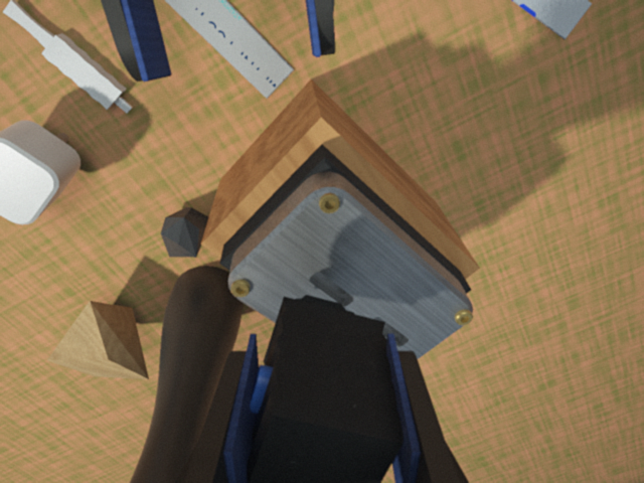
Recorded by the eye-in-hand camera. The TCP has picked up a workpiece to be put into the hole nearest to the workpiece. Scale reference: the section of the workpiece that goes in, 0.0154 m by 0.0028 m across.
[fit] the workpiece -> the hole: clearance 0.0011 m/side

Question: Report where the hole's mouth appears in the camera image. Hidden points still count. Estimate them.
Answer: [331, 289]
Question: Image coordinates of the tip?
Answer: [322, 301]
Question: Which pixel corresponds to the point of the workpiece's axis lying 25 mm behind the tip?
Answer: [322, 354]
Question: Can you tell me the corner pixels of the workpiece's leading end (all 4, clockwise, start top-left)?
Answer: [305, 294], [341, 303], [339, 308], [303, 299]
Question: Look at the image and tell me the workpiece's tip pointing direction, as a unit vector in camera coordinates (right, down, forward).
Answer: [0.00, -0.45, 0.89]
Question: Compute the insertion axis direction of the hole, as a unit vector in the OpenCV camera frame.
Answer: [-0.08, -0.51, 0.86]
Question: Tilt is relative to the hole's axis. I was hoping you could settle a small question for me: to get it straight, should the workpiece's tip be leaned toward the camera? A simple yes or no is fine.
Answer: Yes
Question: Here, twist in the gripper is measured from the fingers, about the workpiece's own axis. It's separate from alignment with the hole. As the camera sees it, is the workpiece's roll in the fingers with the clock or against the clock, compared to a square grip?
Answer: with the clock
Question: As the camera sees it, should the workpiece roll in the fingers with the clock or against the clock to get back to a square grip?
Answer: against the clock
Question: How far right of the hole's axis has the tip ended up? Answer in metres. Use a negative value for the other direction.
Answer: -0.004
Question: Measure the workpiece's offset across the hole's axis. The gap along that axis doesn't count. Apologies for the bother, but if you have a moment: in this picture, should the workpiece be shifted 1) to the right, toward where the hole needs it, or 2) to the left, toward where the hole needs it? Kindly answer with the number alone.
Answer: 1
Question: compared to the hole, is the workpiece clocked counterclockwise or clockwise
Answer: counterclockwise
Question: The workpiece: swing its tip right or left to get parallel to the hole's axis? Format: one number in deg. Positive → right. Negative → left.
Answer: -3.8
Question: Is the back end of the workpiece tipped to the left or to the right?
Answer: left
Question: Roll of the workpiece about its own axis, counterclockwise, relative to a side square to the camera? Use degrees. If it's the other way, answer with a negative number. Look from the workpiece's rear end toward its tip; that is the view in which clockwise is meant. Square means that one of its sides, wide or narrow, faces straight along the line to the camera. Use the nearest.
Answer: -17.1
